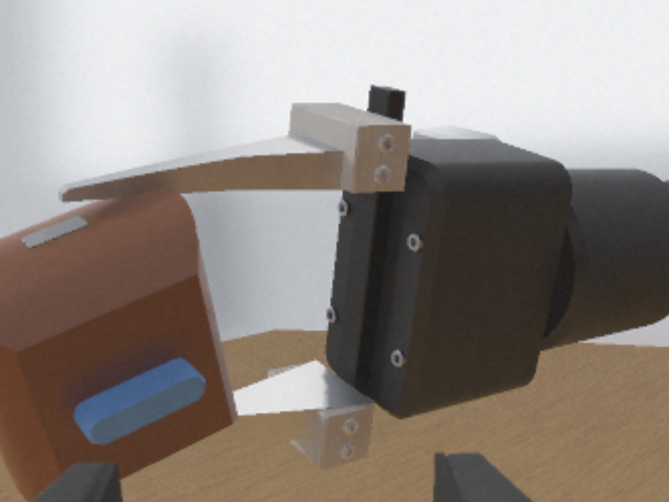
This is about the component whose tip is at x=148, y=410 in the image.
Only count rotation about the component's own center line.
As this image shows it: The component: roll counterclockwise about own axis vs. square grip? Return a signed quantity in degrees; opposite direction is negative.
15

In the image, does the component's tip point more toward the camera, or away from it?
Toward
